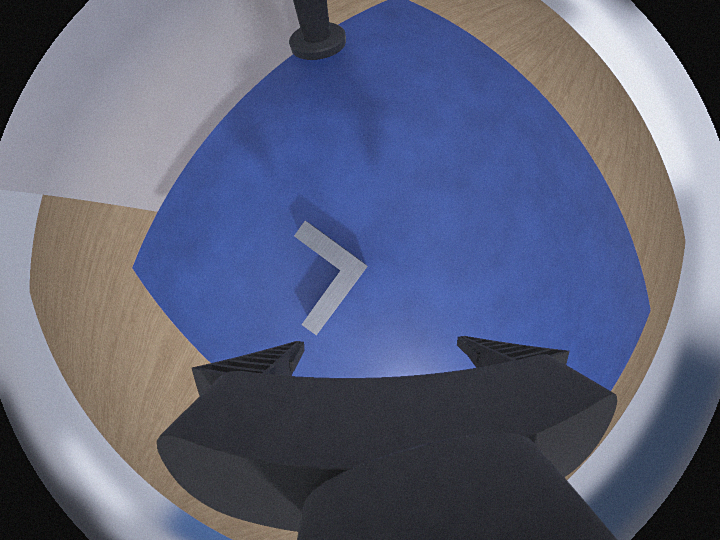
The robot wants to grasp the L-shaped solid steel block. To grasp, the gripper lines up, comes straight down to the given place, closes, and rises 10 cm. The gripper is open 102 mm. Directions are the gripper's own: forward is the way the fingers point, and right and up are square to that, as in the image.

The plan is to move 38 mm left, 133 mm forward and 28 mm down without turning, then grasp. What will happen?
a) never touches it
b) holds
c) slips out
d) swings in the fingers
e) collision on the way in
c

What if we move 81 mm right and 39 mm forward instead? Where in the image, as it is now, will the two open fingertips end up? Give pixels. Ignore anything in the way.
(414, 325) and (515, 317)

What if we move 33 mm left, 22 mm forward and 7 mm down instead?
(270, 341) and (403, 342)
